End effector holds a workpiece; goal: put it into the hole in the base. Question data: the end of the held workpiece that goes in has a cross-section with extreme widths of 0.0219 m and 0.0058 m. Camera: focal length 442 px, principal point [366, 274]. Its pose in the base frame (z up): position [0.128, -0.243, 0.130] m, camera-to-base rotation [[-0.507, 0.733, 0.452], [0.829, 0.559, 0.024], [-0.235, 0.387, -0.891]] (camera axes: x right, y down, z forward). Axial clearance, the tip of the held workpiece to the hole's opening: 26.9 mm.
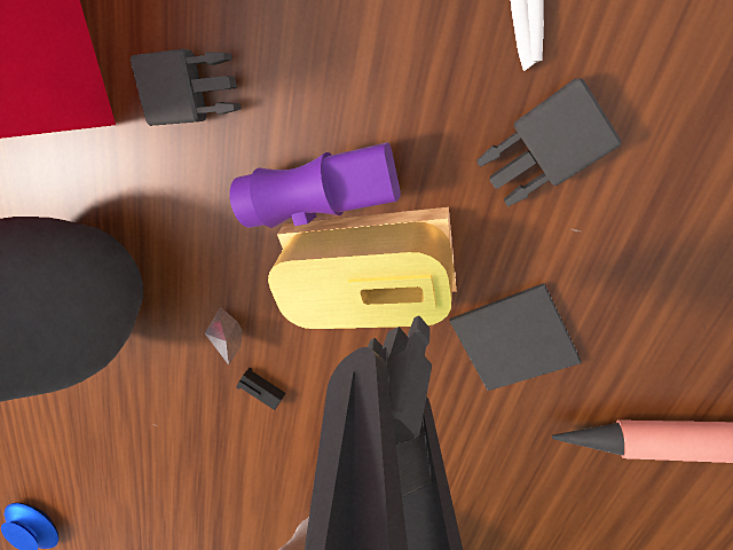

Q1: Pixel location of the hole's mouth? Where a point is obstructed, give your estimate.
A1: [391, 295]

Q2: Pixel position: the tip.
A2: [399, 334]

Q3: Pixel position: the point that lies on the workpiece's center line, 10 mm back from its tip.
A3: [392, 356]

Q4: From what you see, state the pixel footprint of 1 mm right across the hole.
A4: 2.7

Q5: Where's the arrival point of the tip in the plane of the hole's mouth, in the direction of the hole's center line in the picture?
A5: [409, 280]

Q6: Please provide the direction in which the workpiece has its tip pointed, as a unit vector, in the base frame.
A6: [-0.13, -0.06, -0.99]

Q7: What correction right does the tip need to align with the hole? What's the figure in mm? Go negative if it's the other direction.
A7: -5

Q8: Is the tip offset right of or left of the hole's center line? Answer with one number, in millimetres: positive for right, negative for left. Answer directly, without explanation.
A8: 5

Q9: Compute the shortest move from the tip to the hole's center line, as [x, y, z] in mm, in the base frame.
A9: [9.7, -1.6, -1.6]

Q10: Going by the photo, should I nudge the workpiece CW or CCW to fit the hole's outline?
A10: Nudge it 29° CW.

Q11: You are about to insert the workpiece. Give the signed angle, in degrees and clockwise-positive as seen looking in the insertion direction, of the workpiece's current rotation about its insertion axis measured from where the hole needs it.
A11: -29°

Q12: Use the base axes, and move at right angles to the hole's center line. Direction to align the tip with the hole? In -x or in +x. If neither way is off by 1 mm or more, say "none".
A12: +x

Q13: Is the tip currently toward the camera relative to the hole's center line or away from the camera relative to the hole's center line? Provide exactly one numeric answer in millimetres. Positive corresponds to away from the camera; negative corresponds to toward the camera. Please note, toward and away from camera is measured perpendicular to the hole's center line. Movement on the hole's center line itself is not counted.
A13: -9

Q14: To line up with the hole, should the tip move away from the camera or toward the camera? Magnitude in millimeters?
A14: 9 mm away

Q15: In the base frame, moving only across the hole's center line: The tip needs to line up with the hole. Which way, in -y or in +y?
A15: -y

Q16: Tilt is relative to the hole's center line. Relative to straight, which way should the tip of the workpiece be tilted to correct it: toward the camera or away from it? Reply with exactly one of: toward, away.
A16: toward

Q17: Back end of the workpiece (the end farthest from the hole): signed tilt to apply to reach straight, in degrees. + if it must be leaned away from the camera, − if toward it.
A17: 5°
